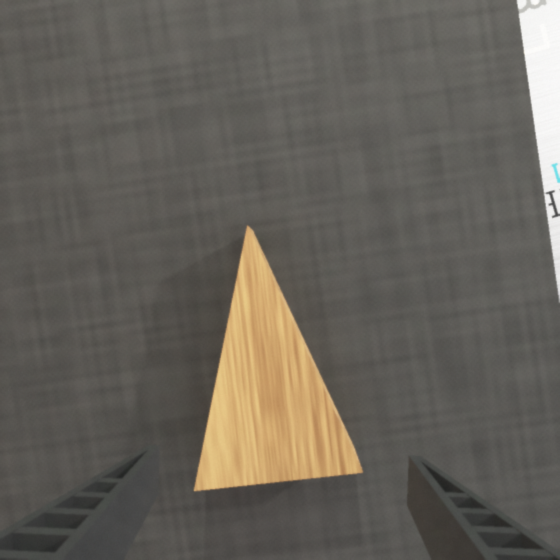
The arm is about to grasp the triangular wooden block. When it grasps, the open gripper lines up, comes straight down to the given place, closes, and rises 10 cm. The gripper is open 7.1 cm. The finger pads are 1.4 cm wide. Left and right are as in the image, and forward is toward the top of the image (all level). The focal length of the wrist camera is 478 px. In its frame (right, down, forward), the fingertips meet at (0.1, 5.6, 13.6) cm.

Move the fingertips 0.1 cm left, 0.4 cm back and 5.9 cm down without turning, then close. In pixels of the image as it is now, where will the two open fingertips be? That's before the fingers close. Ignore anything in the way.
(194, 420) and (368, 427)

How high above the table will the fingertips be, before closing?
0.8 cm

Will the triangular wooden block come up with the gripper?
Yes.

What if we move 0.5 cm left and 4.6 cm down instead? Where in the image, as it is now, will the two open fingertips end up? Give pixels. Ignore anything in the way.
(178, 419) and (364, 427)

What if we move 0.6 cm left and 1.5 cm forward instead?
(138, 417) and (387, 427)

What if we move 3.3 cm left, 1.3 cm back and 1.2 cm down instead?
(64, 492) and (289, 502)

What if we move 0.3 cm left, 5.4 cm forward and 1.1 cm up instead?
(133, 282) and (406, 291)
